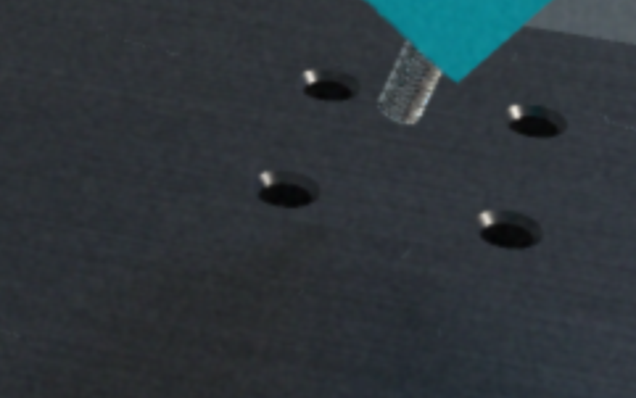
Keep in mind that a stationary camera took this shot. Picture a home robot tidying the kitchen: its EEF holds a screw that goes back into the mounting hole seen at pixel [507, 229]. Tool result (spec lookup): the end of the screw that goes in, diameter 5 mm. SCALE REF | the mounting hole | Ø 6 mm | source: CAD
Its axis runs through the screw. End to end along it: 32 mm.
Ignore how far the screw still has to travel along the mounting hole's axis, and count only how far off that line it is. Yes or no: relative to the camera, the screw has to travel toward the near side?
Yes
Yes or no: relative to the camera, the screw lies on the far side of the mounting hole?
Yes
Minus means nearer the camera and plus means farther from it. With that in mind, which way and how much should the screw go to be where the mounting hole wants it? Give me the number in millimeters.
-3.8 mm
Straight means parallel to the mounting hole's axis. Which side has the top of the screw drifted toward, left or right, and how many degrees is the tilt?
Right, 15.8°
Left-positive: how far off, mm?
13.6 mm
